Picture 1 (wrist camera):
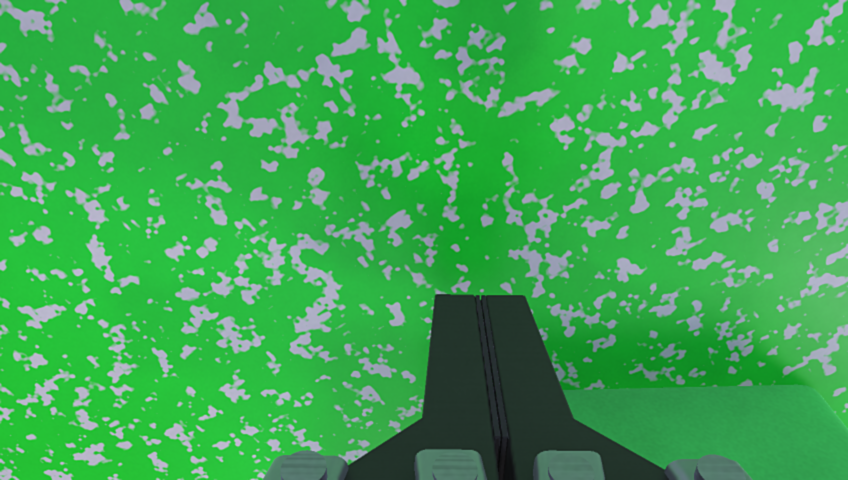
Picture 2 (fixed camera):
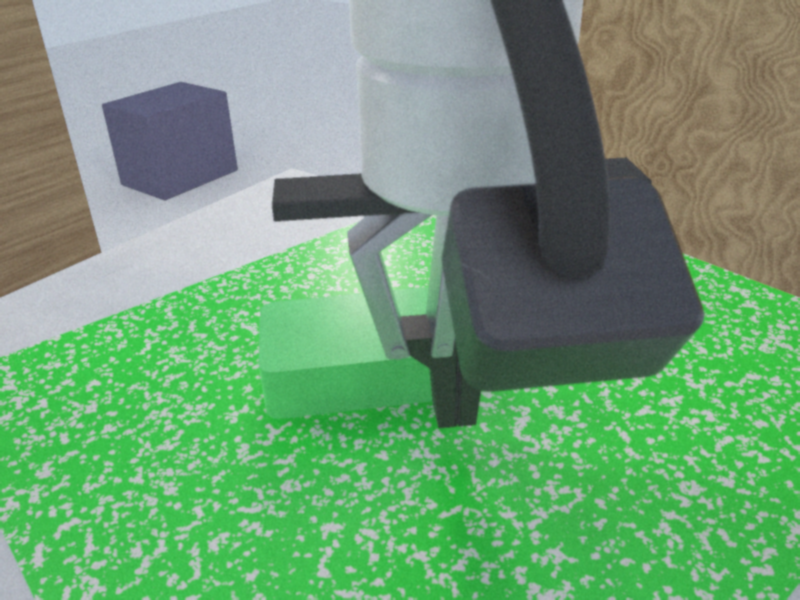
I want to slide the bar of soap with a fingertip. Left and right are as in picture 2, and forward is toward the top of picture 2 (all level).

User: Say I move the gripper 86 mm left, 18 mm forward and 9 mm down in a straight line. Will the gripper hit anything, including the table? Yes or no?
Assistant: Yes
